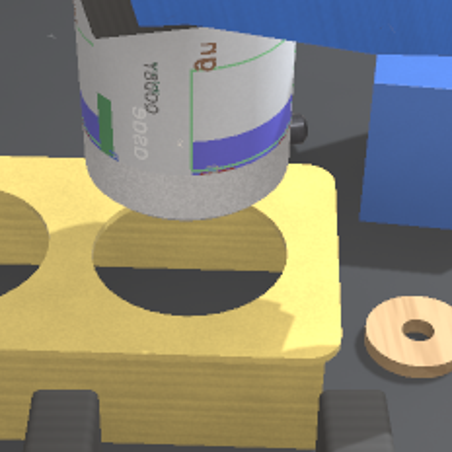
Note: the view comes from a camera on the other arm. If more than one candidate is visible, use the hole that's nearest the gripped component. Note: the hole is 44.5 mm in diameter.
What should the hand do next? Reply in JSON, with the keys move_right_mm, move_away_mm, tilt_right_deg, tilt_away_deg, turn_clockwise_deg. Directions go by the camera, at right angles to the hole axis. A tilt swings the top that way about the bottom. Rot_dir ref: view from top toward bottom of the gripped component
{"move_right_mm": 0.4, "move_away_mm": -0.1, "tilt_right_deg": 0, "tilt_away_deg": 0, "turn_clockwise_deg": 0}
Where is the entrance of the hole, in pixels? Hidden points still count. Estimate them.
(189, 250)
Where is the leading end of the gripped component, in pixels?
(187, 164)
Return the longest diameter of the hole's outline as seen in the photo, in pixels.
195 px
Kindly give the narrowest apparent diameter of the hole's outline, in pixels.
124 px
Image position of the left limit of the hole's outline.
(91, 251)
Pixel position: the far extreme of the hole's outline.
(189, 191)
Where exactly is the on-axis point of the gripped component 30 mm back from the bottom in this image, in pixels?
(186, 38)
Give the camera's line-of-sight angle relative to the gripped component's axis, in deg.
55°
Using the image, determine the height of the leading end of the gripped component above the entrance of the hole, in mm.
24 mm
